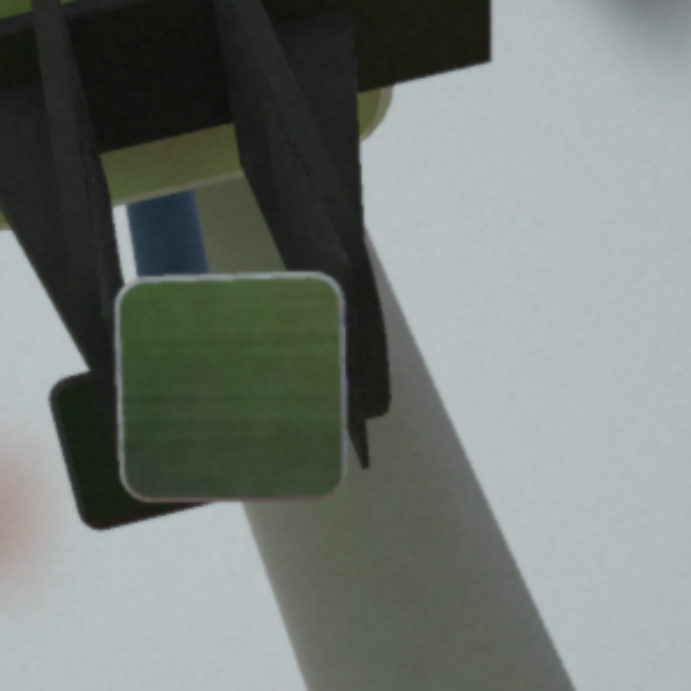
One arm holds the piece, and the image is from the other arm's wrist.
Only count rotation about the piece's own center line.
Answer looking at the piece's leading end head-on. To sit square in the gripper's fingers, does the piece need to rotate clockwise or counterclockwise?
counterclockwise
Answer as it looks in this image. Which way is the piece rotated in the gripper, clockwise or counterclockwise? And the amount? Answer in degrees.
clockwise, 11.4°
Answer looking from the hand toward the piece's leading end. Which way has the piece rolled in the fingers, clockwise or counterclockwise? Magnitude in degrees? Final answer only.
counterclockwise, 11.4°
